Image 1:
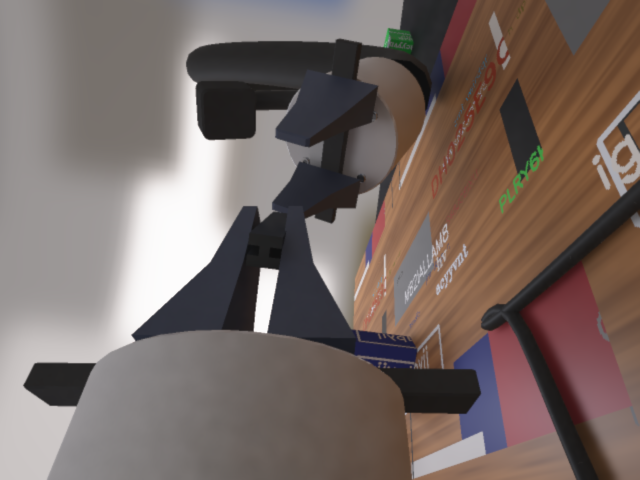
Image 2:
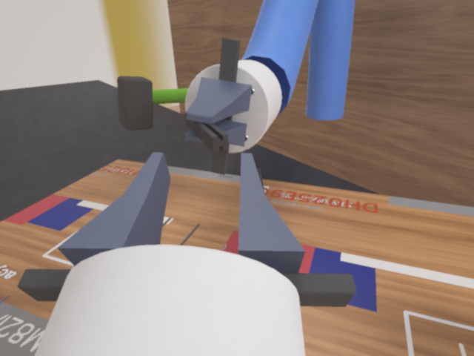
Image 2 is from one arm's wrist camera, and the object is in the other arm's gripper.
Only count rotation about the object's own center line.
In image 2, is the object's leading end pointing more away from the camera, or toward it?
toward
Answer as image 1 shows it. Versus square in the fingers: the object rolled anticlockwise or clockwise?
clockwise
